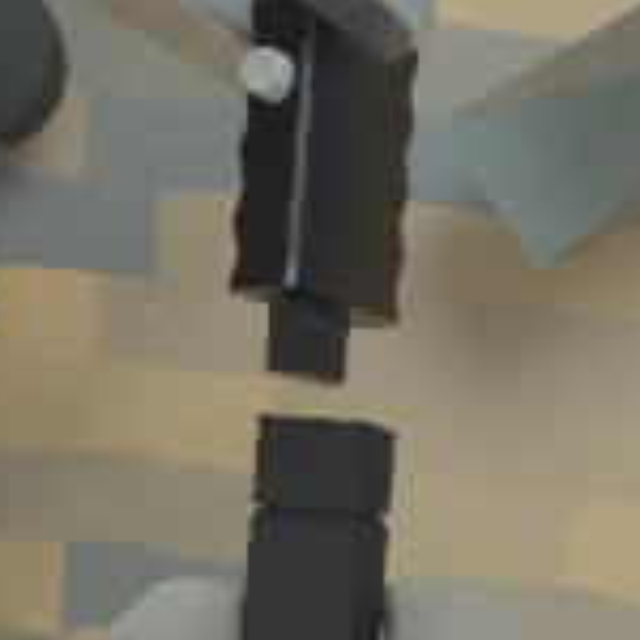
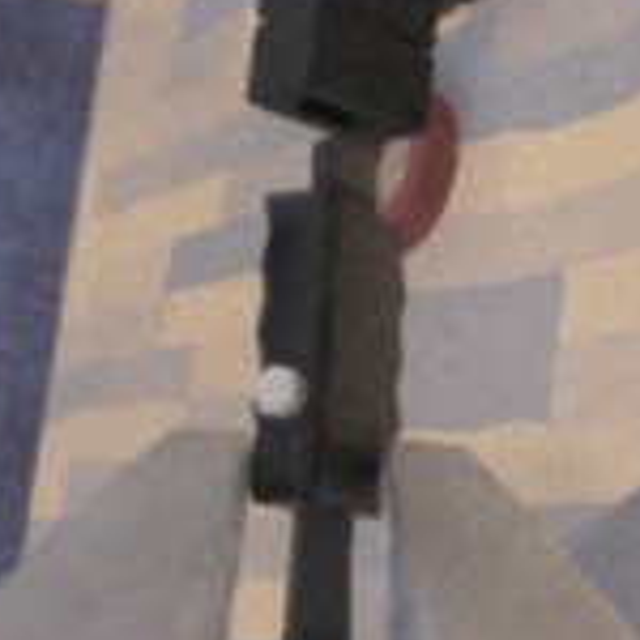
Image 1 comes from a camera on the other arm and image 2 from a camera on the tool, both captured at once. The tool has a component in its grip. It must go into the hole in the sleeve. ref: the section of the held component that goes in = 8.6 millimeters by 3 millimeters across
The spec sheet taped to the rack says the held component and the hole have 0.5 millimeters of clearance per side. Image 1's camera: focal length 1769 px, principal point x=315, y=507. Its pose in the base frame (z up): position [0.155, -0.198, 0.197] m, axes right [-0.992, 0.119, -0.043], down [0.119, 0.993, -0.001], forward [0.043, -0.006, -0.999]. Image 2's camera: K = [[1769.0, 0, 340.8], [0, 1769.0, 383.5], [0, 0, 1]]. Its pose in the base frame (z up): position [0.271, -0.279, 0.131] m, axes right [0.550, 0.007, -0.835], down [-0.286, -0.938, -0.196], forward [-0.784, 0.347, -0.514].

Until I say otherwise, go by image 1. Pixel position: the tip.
x=310, y=379
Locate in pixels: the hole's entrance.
x=330, y=424
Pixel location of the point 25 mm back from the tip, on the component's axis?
x=334, y=69
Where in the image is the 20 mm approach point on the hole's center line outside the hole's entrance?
x=351, y=171
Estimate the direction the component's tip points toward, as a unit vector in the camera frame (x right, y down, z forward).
[-0.08, 0.99, -0.07]
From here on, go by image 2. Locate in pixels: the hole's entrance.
x=337, y=116
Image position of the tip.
x=342, y=149
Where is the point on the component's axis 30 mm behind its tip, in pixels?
x=324, y=507
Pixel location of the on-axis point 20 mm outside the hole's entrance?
x=312, y=346
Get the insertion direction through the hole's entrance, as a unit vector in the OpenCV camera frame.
[0.10, -0.98, 0.18]
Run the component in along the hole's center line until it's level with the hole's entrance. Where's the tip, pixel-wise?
x=346, y=111
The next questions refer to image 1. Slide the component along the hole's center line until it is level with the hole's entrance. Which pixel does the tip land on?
x=307, y=422
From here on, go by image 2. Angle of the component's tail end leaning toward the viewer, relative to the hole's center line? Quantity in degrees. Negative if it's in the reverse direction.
-1
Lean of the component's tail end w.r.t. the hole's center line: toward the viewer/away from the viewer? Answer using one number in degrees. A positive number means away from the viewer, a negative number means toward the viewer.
1
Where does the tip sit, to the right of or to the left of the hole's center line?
right
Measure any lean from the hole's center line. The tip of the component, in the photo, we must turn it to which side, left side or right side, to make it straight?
right
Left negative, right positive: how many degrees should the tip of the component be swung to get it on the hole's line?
3°
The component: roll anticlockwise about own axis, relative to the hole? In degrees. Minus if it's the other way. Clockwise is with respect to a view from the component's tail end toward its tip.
-23
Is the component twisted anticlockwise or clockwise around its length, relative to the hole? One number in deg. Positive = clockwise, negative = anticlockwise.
23
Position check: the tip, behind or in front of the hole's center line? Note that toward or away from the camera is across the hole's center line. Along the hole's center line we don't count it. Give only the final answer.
in front
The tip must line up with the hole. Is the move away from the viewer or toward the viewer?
away
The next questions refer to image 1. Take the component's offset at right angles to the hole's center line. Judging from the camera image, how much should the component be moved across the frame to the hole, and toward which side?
2 mm toward the right
